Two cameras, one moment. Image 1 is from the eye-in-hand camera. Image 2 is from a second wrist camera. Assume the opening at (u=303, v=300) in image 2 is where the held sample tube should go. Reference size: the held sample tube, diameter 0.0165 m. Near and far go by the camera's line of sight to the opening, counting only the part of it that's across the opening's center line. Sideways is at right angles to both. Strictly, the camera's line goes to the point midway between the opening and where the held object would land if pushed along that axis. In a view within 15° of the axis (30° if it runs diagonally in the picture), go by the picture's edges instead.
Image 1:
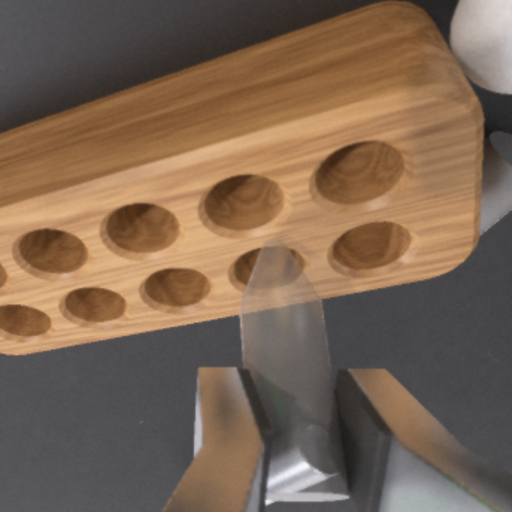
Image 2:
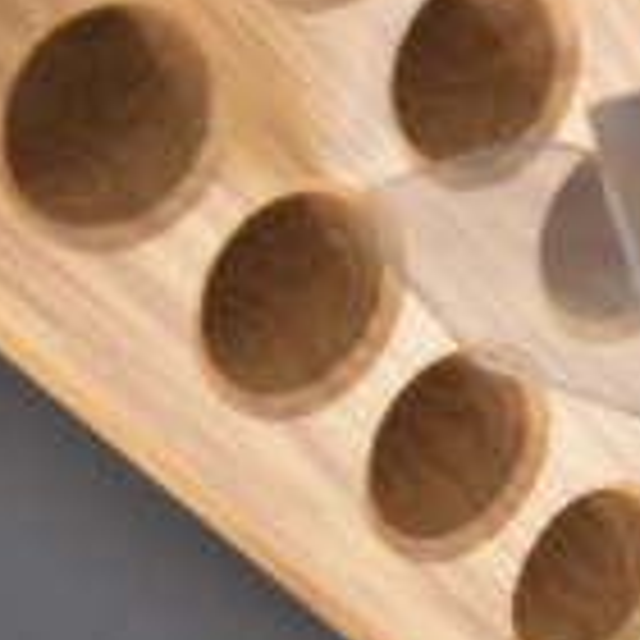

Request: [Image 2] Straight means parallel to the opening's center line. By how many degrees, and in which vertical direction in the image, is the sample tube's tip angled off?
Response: 11.1° down

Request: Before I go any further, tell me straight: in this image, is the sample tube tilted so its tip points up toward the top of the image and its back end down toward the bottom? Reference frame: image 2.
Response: No

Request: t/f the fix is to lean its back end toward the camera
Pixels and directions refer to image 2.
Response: true
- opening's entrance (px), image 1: [244, 208]
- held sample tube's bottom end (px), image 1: [273, 242]
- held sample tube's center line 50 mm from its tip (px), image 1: [298, 488]
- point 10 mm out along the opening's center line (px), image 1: [248, 243]
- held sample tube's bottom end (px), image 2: [371, 209]
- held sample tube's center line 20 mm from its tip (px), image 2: [576, 268]
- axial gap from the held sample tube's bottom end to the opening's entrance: 4 mm
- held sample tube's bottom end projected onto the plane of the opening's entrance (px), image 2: [342, 191]
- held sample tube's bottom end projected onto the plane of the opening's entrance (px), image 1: [271, 228]

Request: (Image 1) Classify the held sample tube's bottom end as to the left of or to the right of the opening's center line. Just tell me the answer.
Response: right

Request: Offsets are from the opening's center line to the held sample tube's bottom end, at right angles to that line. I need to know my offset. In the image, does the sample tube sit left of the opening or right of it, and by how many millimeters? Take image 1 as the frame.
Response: Right of it, 5 mm

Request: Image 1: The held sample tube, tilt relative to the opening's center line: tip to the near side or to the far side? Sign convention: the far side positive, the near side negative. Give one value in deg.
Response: -12.3
